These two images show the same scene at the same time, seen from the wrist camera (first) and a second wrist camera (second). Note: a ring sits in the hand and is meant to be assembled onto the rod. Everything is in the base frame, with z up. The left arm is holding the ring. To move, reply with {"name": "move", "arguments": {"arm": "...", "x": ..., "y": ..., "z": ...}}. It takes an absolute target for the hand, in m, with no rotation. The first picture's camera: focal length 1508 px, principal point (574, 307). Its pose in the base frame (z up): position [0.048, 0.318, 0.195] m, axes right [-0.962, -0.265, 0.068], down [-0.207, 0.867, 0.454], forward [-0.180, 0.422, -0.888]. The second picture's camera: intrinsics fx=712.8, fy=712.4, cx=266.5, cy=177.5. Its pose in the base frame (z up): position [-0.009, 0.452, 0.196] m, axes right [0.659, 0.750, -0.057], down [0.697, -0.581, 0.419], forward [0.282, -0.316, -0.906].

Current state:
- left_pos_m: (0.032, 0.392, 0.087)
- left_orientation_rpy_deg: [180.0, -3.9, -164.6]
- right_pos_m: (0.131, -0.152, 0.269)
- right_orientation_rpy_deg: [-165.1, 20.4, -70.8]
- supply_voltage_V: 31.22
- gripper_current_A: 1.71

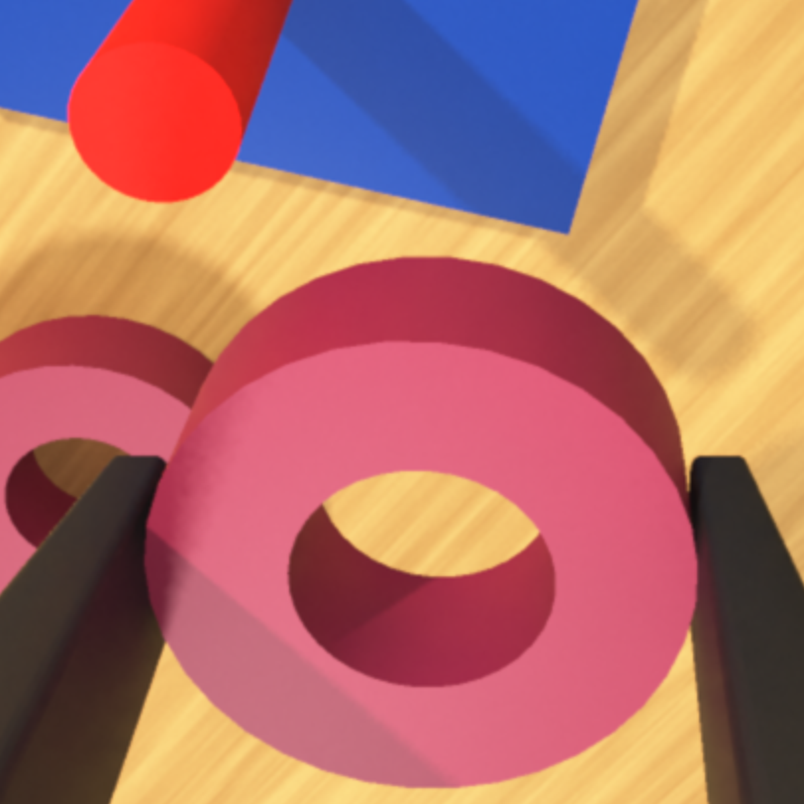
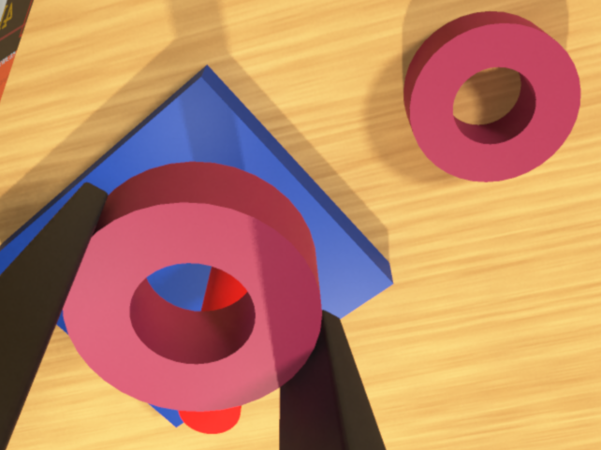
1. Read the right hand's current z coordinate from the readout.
0.269 m
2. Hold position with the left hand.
{"name": "move", "arguments": {"arm": "left", "x": 0.032, "y": 0.392, "z": 0.087}}
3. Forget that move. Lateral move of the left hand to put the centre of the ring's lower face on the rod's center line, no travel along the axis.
{"name": "move", "arguments": {"arm": "left", "x": 0.061, "y": 0.366, "z": 0.087}}
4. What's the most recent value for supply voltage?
31.22 V
